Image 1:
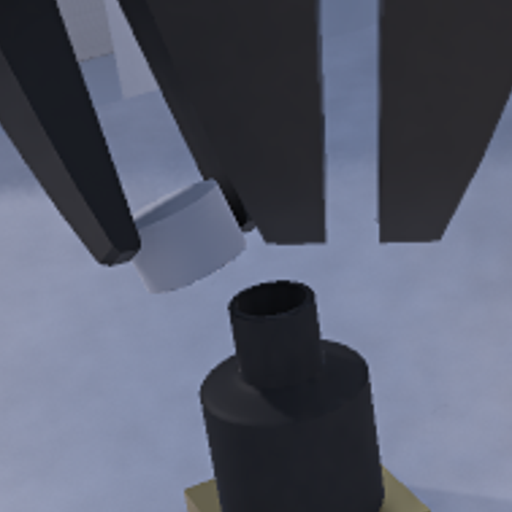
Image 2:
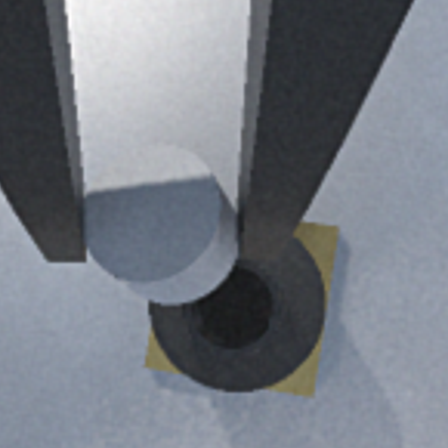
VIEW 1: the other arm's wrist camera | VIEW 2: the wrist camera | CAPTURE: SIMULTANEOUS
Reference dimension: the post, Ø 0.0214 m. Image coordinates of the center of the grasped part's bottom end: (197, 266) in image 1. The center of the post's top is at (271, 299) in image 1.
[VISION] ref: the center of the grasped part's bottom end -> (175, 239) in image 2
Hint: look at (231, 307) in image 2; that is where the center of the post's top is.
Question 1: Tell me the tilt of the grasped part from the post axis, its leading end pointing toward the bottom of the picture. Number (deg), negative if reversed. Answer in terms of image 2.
15.6

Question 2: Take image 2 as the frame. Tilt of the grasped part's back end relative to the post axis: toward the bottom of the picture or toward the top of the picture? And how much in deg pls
15.6° up

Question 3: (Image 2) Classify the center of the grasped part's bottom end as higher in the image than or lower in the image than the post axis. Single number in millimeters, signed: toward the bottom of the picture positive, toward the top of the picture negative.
-14

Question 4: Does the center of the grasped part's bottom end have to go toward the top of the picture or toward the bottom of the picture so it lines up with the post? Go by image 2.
down

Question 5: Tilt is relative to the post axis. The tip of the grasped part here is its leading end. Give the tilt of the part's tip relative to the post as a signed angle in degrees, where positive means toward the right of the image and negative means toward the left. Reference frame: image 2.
+10.4°
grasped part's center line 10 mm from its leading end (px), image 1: (179, 231)
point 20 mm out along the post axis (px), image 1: (259, 224)
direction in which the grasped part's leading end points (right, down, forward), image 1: [0.41, 0.88, 0.24]
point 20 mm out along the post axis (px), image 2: (227, 312)
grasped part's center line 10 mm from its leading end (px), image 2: (160, 223)
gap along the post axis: 9 mm
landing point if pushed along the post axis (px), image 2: (180, 241)
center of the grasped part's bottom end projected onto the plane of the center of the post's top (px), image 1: (203, 298)
